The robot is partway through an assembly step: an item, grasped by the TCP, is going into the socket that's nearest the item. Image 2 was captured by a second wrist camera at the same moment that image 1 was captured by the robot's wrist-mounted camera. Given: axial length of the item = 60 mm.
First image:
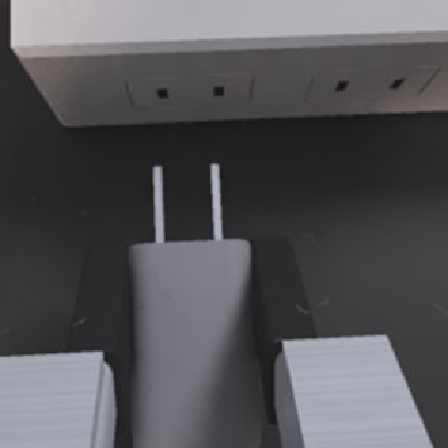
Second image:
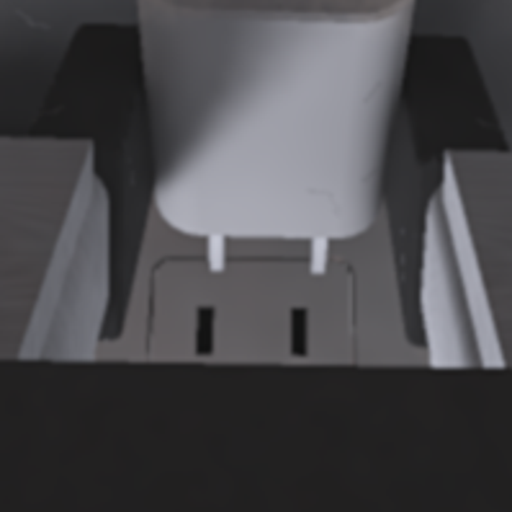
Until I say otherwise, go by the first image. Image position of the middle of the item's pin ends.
(186, 167)
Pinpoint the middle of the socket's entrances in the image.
(190, 92)
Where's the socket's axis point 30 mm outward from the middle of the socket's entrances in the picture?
(196, 224)
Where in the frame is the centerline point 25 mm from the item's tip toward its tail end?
(190, 279)
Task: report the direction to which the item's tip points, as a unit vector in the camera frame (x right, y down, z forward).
[-0.06, -0.97, 0.22]
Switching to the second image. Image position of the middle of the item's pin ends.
(268, 250)
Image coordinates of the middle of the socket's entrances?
(252, 331)
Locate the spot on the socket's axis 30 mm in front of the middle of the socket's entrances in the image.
(254, 223)
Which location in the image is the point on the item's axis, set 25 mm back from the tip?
(271, 147)
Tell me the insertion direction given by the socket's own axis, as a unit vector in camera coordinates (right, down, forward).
[-0.09, 0.57, 0.82]
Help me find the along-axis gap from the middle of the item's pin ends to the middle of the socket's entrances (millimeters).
16.5 mm
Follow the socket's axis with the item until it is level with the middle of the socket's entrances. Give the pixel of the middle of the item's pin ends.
(266, 307)
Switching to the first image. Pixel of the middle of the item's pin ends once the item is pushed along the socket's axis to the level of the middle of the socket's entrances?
(183, 97)
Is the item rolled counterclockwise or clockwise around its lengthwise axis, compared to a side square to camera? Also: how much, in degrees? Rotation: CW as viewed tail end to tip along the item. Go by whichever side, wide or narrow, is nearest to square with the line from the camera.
0 deg
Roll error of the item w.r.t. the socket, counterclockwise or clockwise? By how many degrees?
clockwise, 1 deg
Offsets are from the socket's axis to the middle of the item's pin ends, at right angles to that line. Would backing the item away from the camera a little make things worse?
Yes
